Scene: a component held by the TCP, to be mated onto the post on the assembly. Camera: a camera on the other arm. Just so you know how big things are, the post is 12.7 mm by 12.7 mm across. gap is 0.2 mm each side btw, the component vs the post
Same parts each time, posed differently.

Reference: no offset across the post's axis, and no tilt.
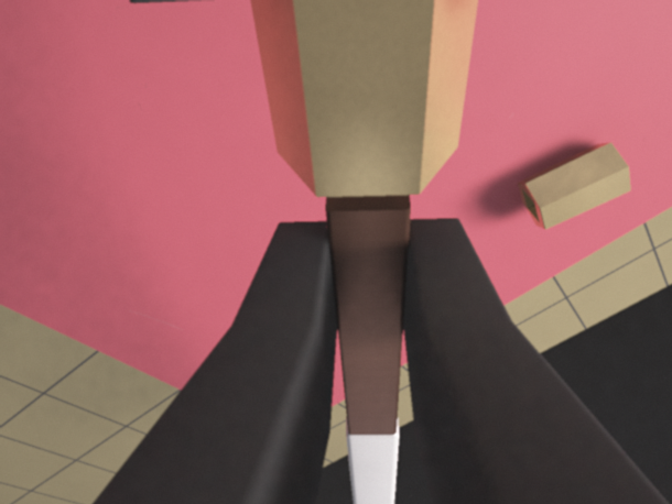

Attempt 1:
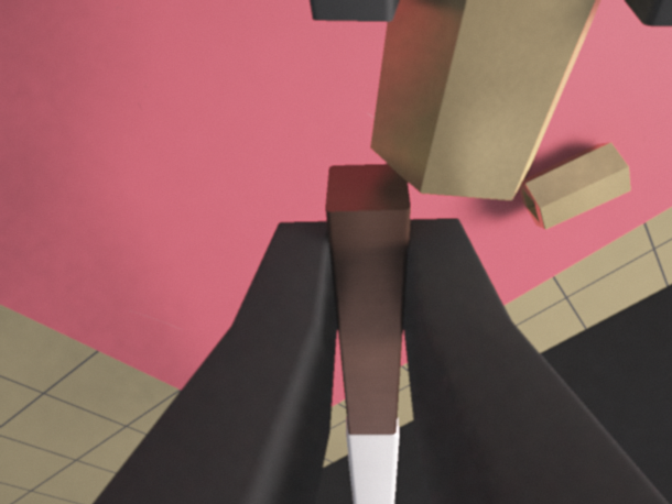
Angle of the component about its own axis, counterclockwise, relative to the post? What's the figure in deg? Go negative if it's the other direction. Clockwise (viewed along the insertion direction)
1
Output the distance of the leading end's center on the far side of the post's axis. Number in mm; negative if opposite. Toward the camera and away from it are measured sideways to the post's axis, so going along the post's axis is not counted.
6.2
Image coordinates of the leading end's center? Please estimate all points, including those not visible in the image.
(451, 156)

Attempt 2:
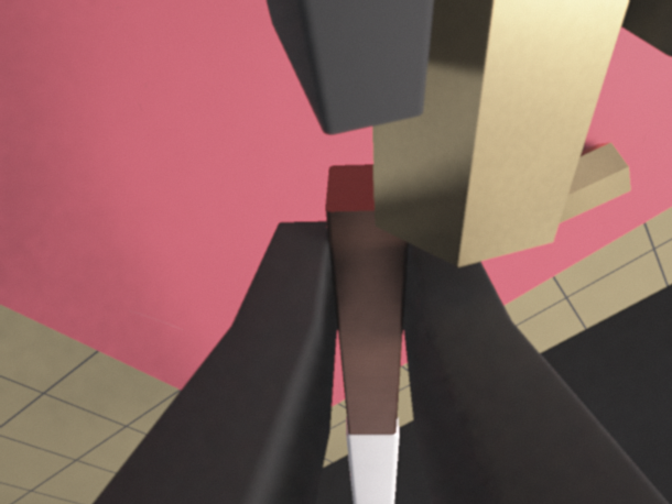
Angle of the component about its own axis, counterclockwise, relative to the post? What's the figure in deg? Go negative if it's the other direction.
18
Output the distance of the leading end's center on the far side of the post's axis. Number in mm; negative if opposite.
-5.3
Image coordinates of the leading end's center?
(462, 207)

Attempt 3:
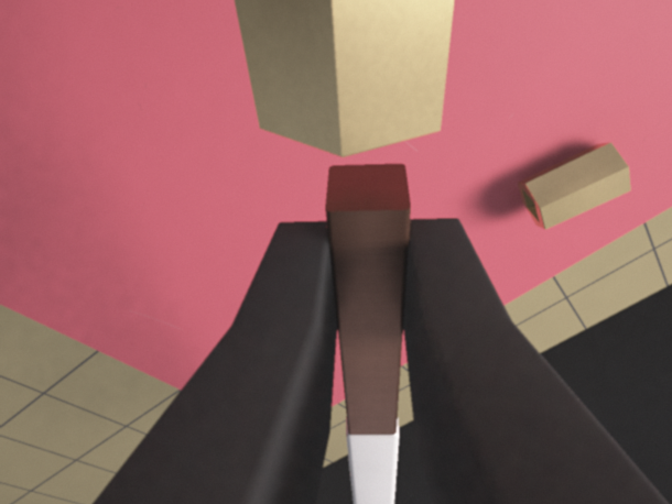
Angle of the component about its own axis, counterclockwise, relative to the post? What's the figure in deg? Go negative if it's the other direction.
25
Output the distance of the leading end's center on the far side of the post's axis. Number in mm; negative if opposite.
0.1
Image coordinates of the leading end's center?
(353, 108)

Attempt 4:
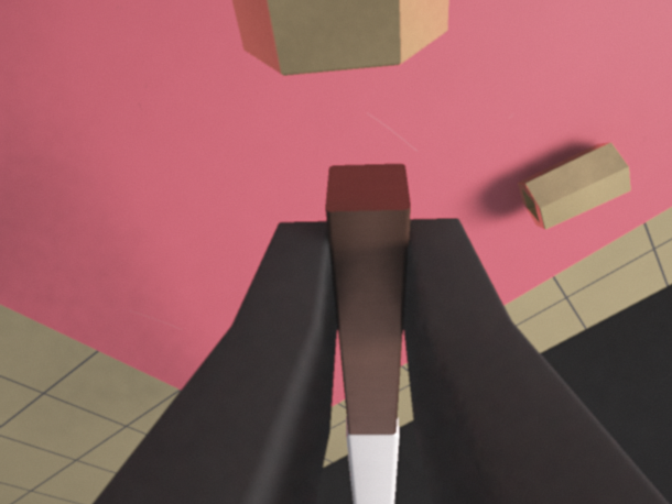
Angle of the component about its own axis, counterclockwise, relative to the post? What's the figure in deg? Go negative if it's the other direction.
0
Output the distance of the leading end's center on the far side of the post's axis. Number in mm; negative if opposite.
2.9
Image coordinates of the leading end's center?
(344, 42)

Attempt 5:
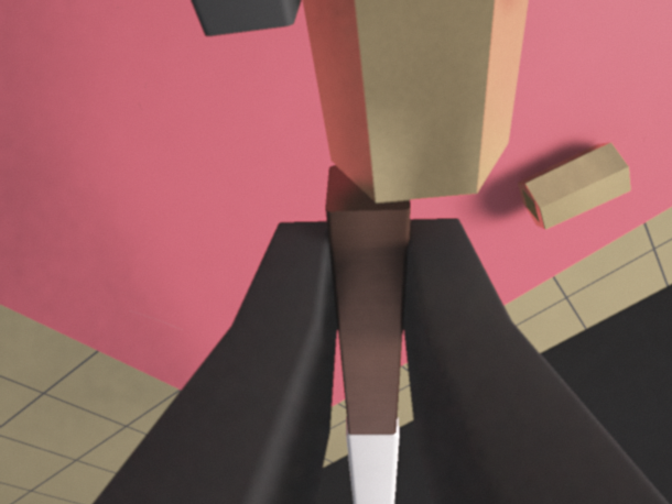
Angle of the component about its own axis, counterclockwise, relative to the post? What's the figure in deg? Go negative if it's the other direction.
0
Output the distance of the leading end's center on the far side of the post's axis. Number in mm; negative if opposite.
1.8
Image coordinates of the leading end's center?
(417, 153)

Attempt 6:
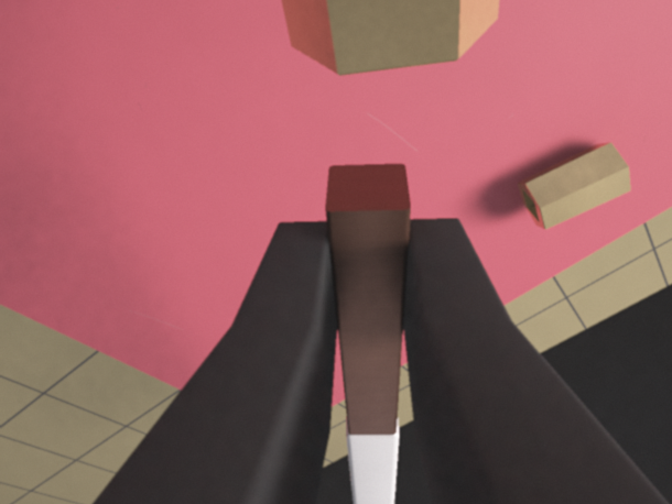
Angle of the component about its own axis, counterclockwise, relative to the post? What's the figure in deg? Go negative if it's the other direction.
0
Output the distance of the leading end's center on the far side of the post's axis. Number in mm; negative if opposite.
3.2
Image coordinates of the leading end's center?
(392, 35)

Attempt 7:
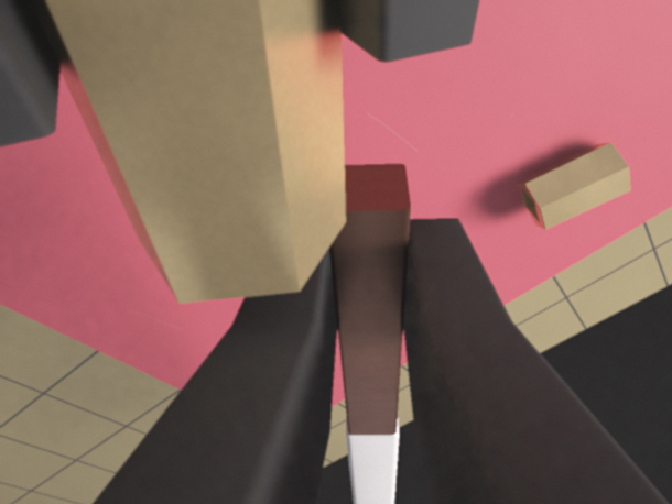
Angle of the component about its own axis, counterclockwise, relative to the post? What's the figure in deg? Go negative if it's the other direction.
8
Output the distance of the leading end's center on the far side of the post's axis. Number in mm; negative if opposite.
-11.6
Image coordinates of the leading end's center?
(244, 232)
